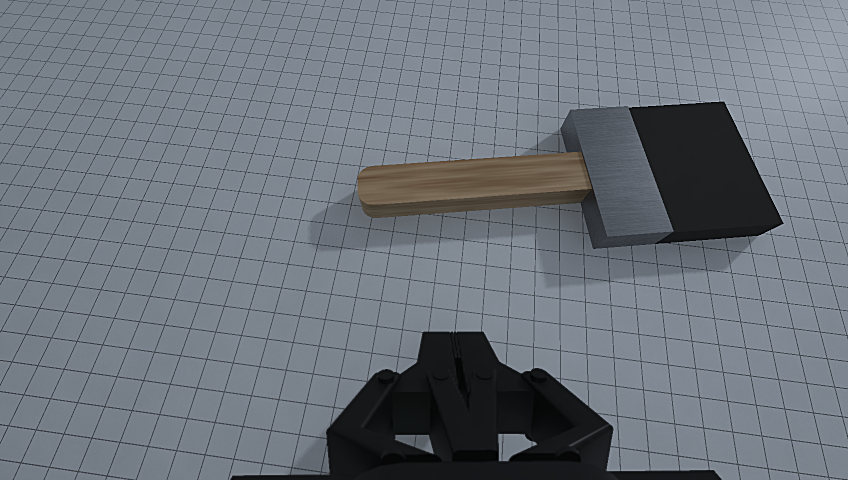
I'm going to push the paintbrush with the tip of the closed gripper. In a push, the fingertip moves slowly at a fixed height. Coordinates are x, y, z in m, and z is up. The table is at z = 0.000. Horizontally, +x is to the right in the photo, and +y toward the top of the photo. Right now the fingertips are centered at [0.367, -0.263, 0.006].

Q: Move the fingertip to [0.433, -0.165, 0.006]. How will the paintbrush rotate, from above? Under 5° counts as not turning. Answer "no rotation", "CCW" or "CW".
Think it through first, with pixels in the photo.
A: The push goes from [452, 349] to [593, 125].
In the photo, it goes mostly up.
The center of mass is at [599, 176].
The push's line passes left of the center of mass.
Pushing up, left of the center of mass, turns it clockwise.
Answer: CW

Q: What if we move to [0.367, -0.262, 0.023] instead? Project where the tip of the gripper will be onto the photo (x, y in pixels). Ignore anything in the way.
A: [456, 339]

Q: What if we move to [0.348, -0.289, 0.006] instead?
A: [395, 429]

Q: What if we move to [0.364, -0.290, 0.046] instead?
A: [458, 446]

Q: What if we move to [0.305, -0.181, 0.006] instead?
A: [303, 153]
